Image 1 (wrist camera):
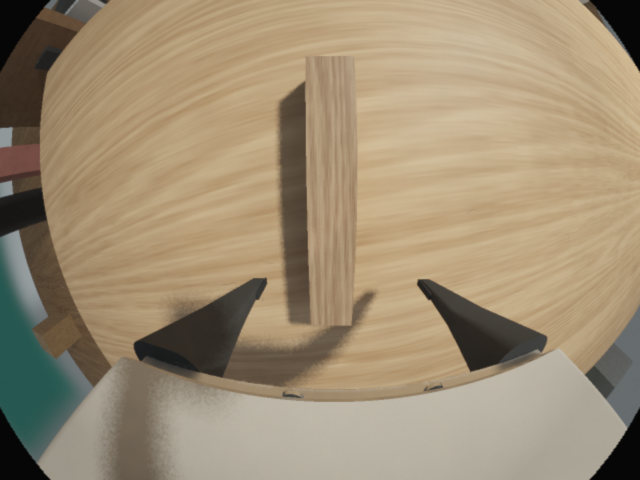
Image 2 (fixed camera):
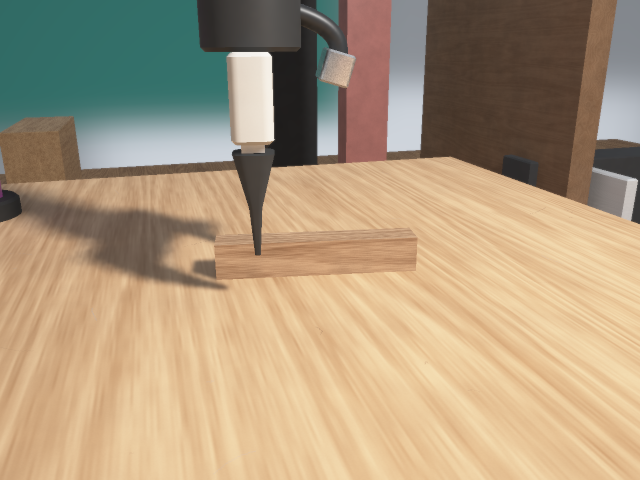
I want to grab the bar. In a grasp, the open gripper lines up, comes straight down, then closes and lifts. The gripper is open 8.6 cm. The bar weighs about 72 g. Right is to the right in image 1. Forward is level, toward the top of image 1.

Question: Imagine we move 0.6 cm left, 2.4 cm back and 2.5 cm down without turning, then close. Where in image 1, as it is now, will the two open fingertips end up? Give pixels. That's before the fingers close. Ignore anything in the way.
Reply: [270, 295] and [391, 296]

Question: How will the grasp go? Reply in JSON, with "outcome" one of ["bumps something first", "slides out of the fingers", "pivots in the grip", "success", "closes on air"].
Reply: {"outcome": "success"}

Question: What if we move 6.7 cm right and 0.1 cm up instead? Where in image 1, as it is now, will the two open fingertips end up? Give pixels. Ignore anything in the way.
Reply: [386, 283] and [500, 277]

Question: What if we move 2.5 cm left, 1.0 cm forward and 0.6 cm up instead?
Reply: [221, 267] and [380, 271]
